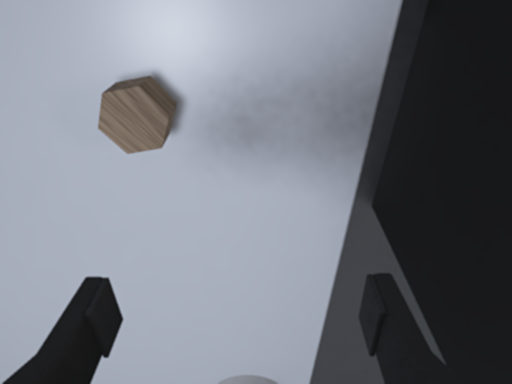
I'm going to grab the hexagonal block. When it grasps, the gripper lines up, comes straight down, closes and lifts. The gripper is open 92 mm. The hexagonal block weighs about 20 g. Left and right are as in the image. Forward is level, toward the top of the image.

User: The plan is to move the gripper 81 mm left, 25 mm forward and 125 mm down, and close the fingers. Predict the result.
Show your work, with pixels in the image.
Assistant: Open fingertips: [49, 116] and [192, 113]
Their height above the table: 14 mm
Way in: clear.
The fingers overlap it by 10 mm from their tips.
Width at the pads: 45 mm
Once gripped, the pads press on it head-on.
Weight: about 20 g
Center of mass: [138, 115], 1 mm horizontally from the middle of where it's gripped
The pads can hold that.
Answer: It's held firmly, and lifts cleanly.

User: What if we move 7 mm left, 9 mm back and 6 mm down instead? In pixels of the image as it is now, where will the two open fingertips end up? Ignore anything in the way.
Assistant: [111, 301] and [337, 299]

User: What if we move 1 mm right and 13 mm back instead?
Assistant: [125, 320] and [359, 318]

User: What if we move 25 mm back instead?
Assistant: [129, 339] and [352, 337]

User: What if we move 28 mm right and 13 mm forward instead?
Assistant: [187, 275] and [447, 272]
